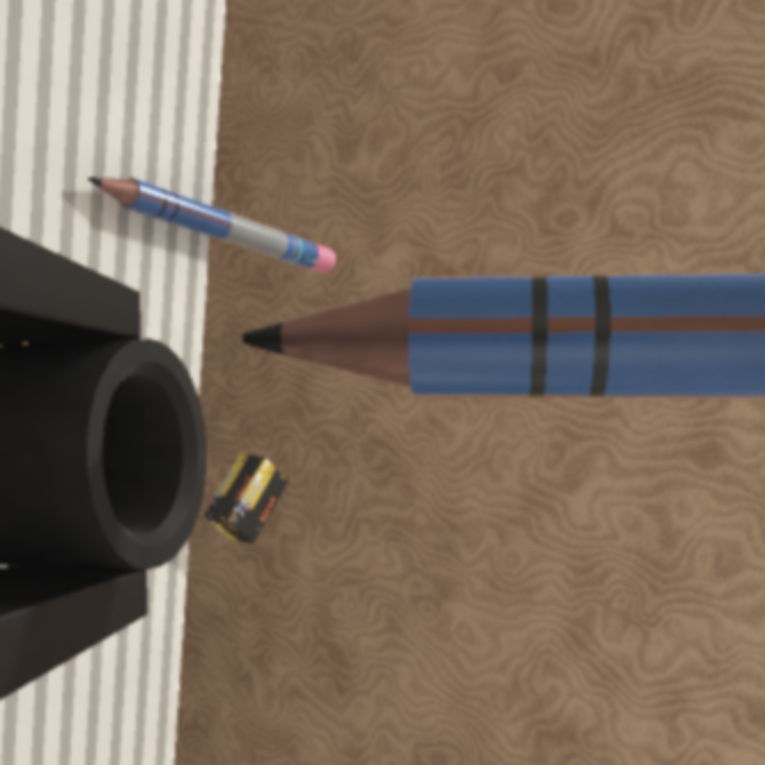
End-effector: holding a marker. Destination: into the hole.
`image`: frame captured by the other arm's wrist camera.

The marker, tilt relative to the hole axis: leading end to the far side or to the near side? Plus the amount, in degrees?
near side, 6 degrees
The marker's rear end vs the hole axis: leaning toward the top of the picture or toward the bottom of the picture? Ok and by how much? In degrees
down, 2 degrees
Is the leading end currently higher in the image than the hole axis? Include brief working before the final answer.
Leading end at (243, 338), hole at (154, 453)
Gap along the axis ≈ 11.5 mm
Pushed straight in, it lands at (153, 342)
Its miss has a component of 110.9 px toward the top of the picture
Scale that way ≈ 8.49 px/mm
Offset = 110.9 / 8.49 = 13.1 mm
Final answer: yes
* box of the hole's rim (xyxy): [109, 373, 192, 534]
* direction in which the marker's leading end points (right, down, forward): [-0.99, -0.02, 0.14]
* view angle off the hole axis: 60 degrees
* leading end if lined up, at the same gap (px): (244, 452)
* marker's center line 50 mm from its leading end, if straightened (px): (706, 316)
